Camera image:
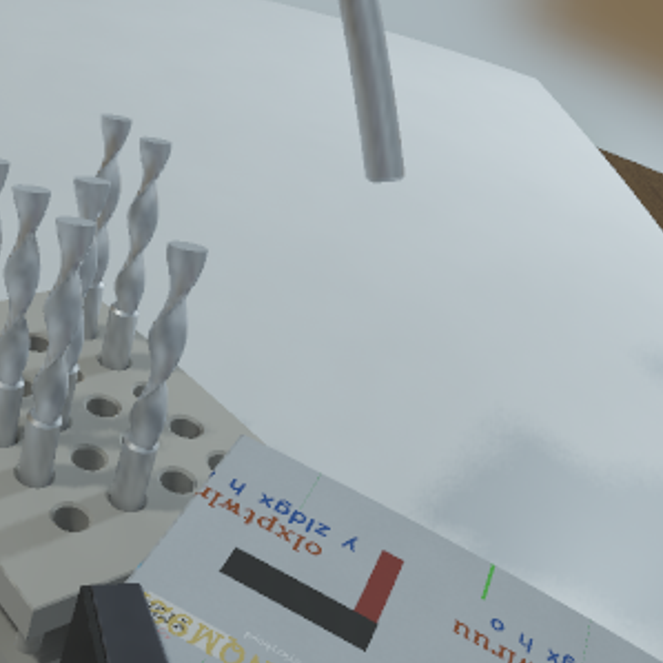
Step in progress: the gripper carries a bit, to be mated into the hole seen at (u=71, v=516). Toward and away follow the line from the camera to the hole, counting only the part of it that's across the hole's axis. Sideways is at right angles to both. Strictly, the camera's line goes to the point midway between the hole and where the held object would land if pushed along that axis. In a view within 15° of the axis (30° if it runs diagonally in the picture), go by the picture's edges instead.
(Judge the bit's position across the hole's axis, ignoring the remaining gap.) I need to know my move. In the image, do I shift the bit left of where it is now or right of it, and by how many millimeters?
Left of it, 37.4 mm
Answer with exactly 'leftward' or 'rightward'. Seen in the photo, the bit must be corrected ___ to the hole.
leftward
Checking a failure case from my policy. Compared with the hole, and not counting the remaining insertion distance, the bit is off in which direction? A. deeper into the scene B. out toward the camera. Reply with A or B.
A
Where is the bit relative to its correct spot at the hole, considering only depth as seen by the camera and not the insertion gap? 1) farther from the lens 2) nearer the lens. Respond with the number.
1
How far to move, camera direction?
22.0 mm toward the camera.
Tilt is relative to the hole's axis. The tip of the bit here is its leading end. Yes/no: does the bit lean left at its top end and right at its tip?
yes
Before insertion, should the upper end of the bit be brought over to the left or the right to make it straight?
right
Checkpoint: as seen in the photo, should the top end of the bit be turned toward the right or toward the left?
right
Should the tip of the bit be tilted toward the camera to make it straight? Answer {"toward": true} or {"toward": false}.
{"toward": false}
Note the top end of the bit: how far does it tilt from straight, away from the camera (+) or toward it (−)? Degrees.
16°
